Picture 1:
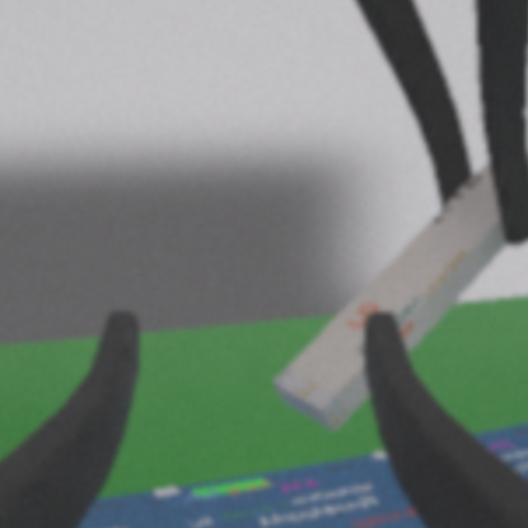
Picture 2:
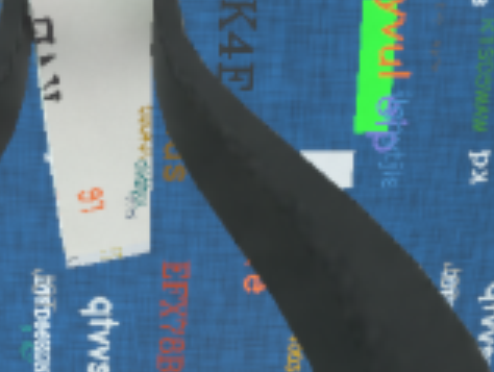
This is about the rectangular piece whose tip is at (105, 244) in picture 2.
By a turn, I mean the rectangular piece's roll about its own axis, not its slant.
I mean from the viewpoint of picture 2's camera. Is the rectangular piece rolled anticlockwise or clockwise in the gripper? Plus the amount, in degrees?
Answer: anticlockwise, 12°

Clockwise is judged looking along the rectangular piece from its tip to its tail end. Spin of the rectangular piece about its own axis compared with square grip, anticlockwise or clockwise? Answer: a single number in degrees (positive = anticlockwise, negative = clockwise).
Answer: -12
